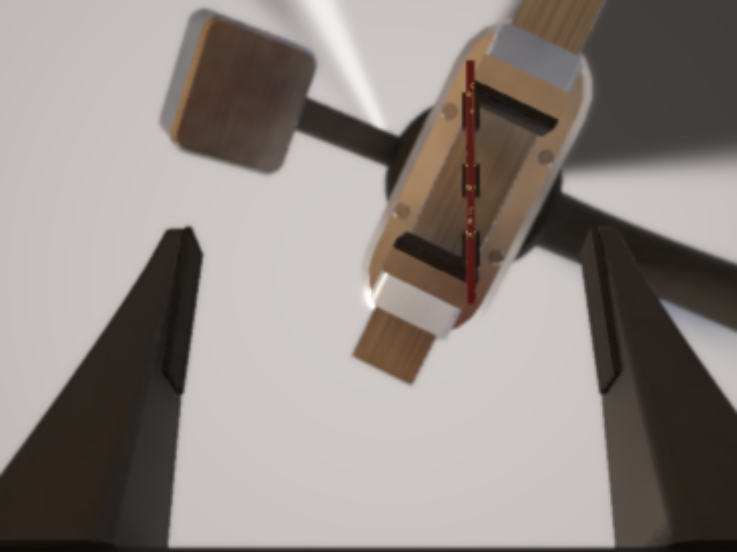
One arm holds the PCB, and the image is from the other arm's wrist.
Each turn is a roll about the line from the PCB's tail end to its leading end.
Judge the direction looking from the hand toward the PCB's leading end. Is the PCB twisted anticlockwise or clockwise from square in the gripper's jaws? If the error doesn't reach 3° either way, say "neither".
clockwise
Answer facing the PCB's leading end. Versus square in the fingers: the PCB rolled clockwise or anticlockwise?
anticlockwise
